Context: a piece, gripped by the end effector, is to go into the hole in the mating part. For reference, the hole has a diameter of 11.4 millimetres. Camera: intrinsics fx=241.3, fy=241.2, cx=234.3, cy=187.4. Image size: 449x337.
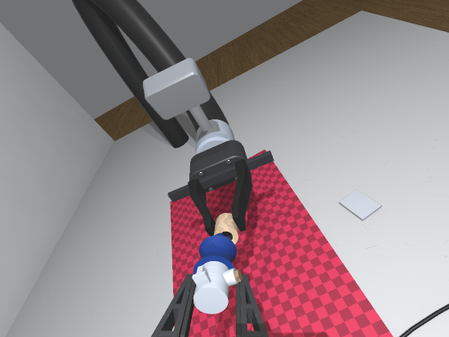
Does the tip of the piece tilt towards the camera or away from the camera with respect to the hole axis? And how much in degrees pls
0 deg

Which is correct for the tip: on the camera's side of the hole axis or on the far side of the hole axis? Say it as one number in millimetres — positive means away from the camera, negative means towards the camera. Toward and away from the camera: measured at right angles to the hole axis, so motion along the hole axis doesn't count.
-4

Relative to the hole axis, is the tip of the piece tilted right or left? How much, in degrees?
Right, 1 deg
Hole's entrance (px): (225, 237)
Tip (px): (220, 235)
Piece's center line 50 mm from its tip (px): (213, 280)
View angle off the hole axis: 33 deg
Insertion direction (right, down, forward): [0.00, -0.37, 0.93]
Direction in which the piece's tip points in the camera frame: [0.03, -0.37, 0.93]
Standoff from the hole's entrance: 5 mm
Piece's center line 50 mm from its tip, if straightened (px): (215, 280)
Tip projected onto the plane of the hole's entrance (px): (220, 232)
